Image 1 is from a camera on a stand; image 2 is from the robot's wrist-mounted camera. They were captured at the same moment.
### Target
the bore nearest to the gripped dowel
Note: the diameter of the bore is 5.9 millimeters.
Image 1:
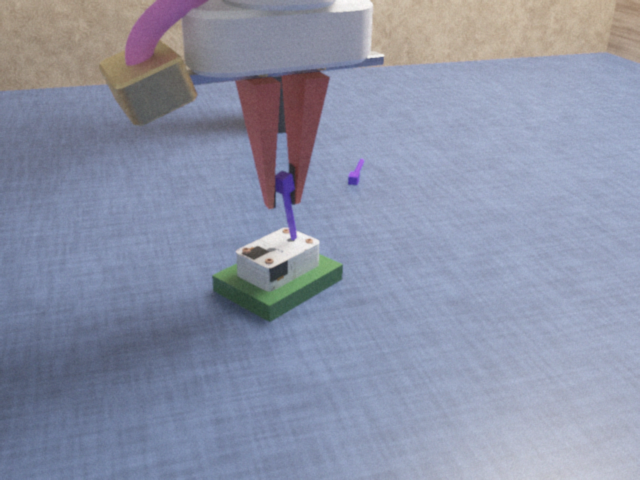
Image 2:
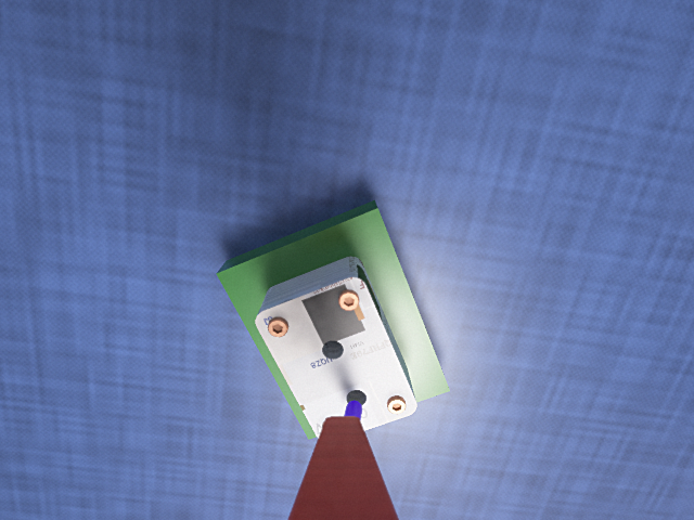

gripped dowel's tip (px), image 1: (294, 239)
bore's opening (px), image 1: (290, 240)
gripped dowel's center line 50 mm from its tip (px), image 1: (282, 175)
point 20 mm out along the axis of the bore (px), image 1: (290, 211)
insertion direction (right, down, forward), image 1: [-0.01, 0.89, 0.46]
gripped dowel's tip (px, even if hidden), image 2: (355, 405)
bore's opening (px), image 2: (356, 398)
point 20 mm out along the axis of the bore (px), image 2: (359, 452)
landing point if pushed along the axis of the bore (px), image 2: (354, 404)
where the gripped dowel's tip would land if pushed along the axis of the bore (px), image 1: (294, 239)

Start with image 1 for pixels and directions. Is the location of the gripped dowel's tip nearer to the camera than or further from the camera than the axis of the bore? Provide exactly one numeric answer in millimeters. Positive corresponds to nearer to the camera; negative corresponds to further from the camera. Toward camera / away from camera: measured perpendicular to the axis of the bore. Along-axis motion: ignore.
0

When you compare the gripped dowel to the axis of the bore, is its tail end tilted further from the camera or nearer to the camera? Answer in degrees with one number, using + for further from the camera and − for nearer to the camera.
-12.2

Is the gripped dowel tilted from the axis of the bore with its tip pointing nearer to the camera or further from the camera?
further

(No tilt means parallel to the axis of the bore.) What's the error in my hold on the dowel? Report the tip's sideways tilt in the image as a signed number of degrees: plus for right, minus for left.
8.0°

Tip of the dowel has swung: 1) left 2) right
2

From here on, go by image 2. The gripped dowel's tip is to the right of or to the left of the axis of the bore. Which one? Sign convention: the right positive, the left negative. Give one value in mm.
-1
